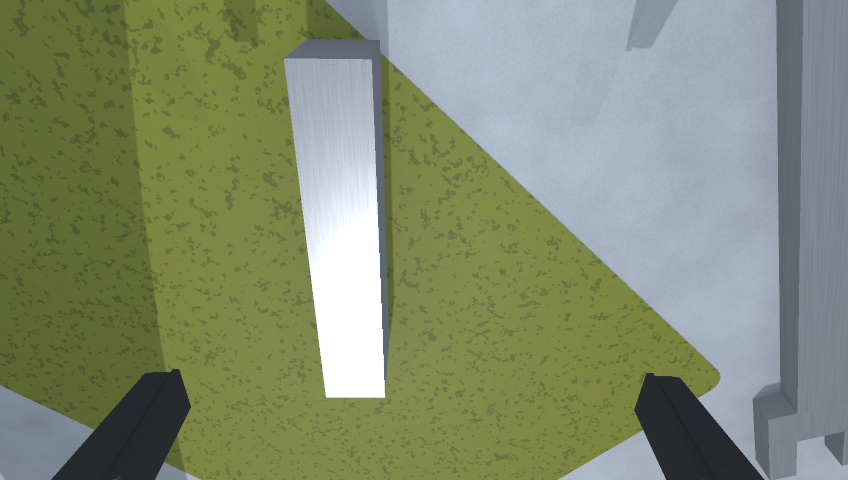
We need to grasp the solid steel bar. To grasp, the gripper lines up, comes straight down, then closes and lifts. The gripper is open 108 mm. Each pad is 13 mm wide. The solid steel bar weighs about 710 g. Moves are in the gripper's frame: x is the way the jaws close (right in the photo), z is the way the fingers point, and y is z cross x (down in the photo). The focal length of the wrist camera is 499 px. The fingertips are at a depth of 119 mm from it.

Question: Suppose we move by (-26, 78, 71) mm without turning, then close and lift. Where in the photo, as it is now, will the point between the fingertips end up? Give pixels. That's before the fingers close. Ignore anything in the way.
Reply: (355, 392)

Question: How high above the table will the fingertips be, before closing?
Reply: 13 mm

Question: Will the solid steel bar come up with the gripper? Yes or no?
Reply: No

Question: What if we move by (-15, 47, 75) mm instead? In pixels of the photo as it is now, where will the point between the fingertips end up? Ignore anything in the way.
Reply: (379, 331)

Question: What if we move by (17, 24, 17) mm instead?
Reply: (472, 403)

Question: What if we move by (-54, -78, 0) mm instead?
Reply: (76, 37)

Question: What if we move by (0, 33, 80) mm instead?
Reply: (415, 296)

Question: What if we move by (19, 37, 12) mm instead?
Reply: (477, 446)

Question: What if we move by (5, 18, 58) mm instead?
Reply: (430, 300)

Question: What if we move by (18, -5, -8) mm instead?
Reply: (495, 404)
